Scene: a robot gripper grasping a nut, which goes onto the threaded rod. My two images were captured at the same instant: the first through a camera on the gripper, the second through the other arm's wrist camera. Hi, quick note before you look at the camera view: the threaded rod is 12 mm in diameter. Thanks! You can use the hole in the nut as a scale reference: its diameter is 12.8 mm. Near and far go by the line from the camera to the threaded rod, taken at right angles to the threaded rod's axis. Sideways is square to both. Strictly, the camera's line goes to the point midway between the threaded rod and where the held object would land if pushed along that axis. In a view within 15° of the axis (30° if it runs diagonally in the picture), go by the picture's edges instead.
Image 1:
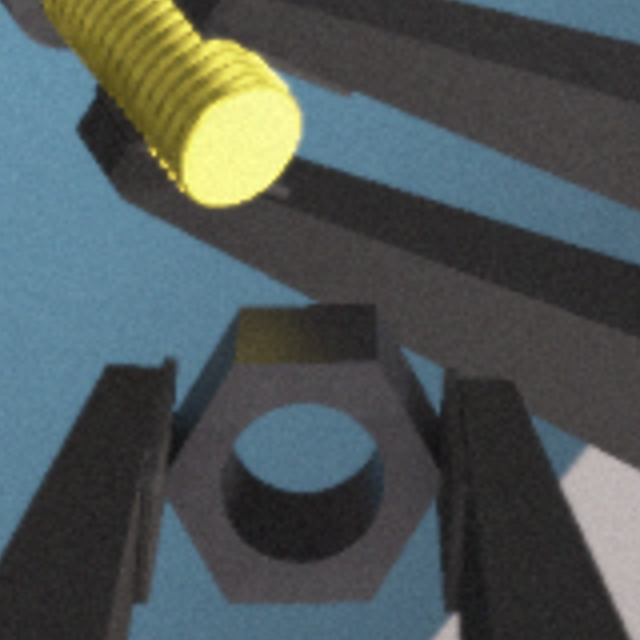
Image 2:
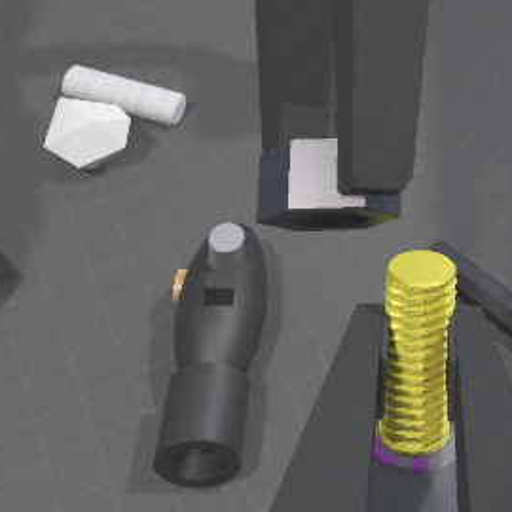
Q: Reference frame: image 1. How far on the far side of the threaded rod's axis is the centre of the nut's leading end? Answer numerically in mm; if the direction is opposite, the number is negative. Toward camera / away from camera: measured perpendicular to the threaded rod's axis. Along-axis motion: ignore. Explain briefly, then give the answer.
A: Image 1: leading end at (306, 416), threaded rod at (242, 147)
Image 2: leading end at (328, 220), threaded rod at (421, 266)
Let g be the gap along the axis, d the offset away from image 1's camera, and s the offset to the right in image 1
s ≈ -9.3 mm
In image 1 it looks 19.7 mm out along the axis: 0.72 g + 0.69 d + 0.02 s = 19.7
In image 2 it looks 6.0 mm out along the axis: 0.88 g - 0.43 d - 0.18 s = 6.0
Solving: g = 12.6 mm, d = 15.7 mm
Final answer: +15.7
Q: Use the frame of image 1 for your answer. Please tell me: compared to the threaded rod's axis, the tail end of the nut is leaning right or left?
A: left
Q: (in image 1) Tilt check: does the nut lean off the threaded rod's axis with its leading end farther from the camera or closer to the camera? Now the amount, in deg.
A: farther, 31 degrees
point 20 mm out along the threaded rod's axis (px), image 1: (364, 291)
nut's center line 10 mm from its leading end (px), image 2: (330, 154)
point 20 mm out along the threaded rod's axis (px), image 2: (427, 150)
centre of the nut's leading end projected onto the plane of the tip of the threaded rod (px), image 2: (325, 298)
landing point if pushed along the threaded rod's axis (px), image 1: (235, 322)
